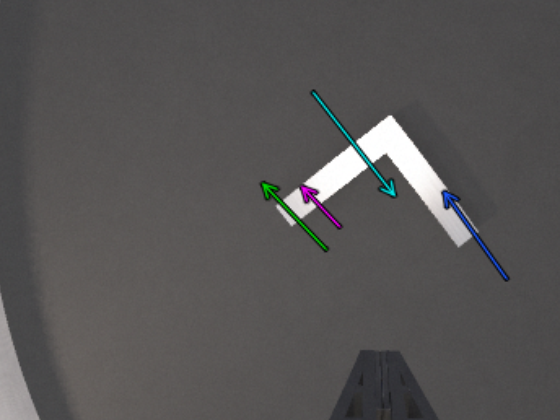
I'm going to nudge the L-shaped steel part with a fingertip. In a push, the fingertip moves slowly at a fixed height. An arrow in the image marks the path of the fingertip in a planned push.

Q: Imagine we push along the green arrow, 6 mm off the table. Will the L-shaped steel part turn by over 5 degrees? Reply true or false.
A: true
